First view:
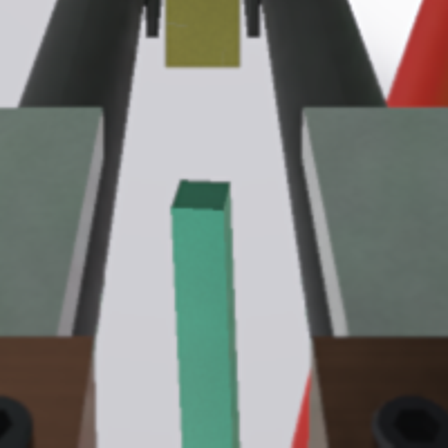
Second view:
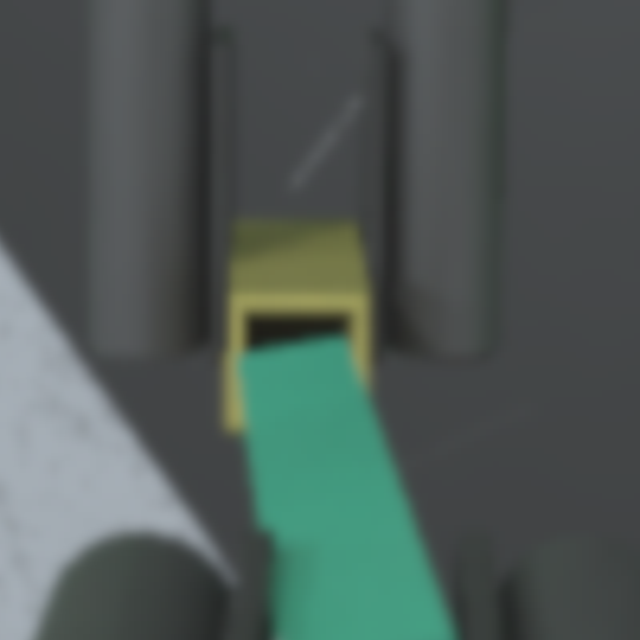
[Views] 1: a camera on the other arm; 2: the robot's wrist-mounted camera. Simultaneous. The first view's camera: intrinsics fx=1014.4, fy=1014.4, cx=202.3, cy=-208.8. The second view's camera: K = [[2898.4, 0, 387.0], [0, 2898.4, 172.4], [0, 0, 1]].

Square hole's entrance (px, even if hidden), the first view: (202, 53)
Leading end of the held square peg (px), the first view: (201, 194)
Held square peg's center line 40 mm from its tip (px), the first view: (210, 416)
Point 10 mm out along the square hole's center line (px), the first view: (202, 112)
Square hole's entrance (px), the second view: (298, 363)
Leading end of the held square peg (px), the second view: (299, 400)
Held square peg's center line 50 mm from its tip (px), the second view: (342, 577)
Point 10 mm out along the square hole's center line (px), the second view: (300, 389)
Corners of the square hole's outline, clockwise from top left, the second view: (244, 309), (354, 309), (353, 417), (243, 416)
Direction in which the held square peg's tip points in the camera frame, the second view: [-0.08, -0.13, 0.99]
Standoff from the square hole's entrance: 23.2 mm
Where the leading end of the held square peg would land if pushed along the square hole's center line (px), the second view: (295, 338)
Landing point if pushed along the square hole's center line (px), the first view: (201, 59)

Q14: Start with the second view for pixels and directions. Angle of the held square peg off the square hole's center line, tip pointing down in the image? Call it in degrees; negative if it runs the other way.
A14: 1

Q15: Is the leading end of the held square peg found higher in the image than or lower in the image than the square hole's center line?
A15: Higher

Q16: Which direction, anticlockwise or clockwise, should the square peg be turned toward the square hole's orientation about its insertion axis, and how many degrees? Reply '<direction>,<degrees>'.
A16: clockwise,9

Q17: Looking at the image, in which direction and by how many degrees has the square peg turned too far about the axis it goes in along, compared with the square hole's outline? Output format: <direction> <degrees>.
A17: counterclockwise 9

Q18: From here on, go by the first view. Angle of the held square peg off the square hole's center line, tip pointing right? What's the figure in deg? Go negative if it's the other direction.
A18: -2

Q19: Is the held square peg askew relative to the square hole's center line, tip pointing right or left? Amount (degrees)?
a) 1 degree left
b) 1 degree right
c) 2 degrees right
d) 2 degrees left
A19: d
